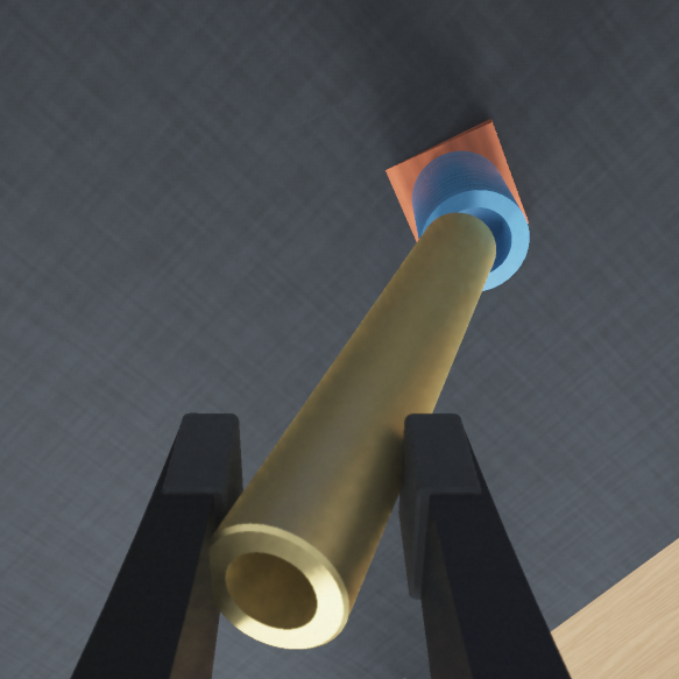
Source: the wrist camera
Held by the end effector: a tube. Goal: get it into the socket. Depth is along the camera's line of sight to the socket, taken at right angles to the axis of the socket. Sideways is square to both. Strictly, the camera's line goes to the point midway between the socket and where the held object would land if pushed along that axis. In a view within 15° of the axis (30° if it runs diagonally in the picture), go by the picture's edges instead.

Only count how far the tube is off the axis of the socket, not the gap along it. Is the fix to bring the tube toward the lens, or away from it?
Away from the lens, 4.2 mm.

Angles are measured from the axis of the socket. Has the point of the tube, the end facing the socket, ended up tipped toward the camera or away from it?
Away from it

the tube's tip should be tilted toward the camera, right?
yes

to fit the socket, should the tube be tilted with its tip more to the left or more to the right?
left

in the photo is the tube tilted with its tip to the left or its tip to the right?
right

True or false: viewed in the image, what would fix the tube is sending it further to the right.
True

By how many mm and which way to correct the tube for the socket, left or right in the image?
4.6 mm right
